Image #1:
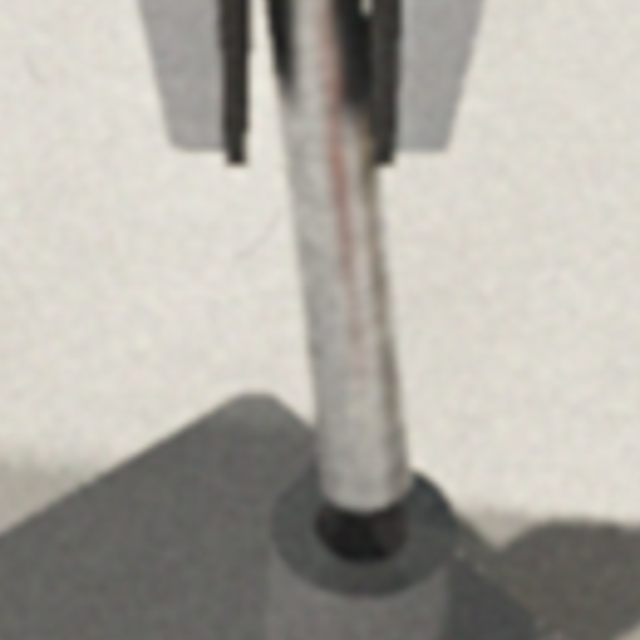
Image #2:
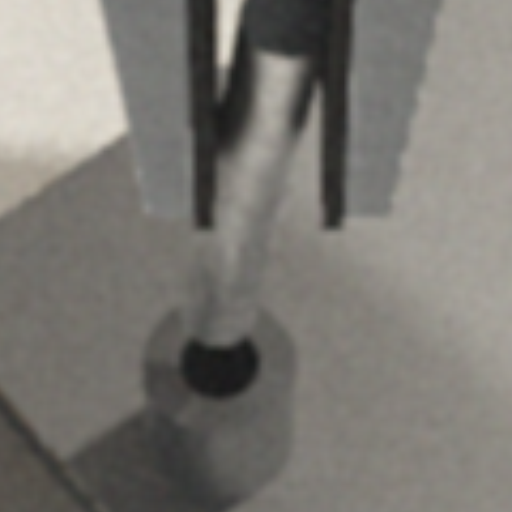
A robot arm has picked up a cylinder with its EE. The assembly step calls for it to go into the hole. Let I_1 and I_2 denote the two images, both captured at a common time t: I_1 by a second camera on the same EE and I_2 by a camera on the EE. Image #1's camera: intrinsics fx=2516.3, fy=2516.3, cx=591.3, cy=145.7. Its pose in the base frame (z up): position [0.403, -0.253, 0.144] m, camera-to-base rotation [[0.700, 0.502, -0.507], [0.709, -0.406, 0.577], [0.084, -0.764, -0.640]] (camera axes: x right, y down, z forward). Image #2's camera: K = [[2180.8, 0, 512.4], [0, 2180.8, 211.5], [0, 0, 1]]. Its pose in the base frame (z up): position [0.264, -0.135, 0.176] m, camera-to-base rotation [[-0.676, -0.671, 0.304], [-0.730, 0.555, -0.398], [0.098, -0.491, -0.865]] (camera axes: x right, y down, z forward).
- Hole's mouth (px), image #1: [364, 525]
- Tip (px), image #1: [367, 477]
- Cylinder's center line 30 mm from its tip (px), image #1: [323, 80]
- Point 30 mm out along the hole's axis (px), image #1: [378, 171]
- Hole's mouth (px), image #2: [219, 363]
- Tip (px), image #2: [218, 312]
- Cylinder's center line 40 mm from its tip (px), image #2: [275, 63]
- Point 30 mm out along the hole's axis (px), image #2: [211, 168]
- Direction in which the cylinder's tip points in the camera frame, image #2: [-0.21, 0.42, 0.89]
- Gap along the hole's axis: 6.0 mm
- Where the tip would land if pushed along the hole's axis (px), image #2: [219, 346]
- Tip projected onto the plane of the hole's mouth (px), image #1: [364, 542]
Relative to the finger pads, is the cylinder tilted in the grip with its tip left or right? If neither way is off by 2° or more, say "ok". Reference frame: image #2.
Left
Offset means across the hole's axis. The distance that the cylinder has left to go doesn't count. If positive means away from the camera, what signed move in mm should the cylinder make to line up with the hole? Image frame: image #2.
-1.4 mm
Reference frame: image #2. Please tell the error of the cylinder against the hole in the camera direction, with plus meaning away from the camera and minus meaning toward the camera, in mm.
+1.4 mm
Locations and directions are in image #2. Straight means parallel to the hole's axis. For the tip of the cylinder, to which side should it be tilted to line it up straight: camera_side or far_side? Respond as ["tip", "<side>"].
["tip", "camera_side"]
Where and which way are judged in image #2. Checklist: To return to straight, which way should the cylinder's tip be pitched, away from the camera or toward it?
The tip should be pitched 5° toward the camera.
